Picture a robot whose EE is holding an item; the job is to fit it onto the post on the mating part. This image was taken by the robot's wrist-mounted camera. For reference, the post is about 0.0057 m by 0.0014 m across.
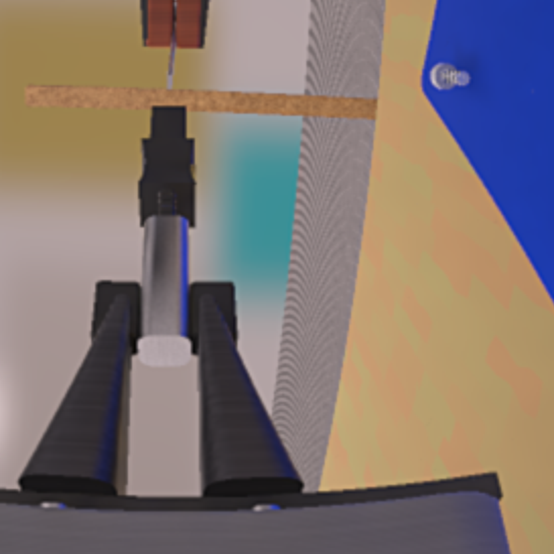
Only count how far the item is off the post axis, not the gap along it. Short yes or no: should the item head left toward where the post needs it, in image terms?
Yes
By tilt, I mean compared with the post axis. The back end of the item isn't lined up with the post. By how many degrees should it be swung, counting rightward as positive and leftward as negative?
-2°
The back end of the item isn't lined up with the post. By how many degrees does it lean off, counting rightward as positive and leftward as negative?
+2°
